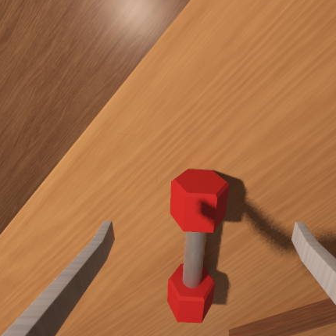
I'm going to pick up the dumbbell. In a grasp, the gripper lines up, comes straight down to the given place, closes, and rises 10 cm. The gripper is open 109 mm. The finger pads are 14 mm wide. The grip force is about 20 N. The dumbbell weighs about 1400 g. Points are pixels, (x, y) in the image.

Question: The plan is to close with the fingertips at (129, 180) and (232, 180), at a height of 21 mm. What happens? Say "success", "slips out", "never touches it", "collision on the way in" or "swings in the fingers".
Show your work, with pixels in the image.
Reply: Way in: clear.
The fingers overlap it by 32 mm from their tips.
Width at the pads: 60 mm
Once gripped, the pads press on it head-on.
Weight: about 1400 g
Center of mass: (194, 250), 95 mm horizontally from the middle of where it's gripped
That's more twist than the pads can resist.
Answer: swings in the fingers
